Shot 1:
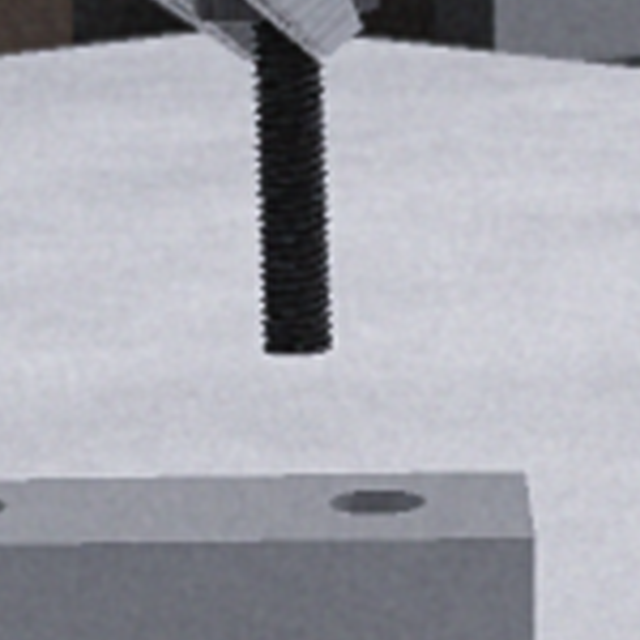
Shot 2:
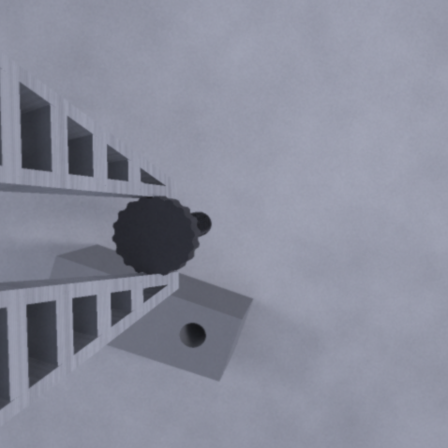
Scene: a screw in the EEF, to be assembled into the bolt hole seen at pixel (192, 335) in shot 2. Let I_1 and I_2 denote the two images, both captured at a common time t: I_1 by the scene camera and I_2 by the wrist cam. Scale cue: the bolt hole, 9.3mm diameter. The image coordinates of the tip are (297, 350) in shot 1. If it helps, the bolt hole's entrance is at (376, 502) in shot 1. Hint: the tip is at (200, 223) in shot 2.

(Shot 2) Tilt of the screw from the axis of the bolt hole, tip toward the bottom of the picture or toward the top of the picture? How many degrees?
1° down
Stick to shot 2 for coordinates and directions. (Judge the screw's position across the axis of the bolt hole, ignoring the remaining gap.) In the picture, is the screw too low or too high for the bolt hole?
It's too high in the picture.
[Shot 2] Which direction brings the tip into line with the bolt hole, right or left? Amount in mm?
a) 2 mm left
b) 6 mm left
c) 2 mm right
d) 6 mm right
b
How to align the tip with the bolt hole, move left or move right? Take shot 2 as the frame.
left
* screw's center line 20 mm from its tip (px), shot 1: (291, 167)
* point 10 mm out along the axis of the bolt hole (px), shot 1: (375, 401)
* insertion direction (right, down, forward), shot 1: [0.07, 0.96, 0.26]
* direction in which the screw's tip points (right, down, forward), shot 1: [0.08, 0.97, 0.25]
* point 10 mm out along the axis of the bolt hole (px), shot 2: (184, 345)
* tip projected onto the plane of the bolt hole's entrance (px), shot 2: (205, 221)
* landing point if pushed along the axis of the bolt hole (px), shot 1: (298, 410)
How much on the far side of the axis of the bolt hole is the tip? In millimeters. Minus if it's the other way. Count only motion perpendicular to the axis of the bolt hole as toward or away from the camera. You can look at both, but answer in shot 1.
40
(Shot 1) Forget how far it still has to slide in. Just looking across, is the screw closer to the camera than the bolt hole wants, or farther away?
farther away
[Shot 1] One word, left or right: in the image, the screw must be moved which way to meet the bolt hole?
right
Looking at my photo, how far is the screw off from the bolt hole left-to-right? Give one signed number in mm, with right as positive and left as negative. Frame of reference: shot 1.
-8 mm
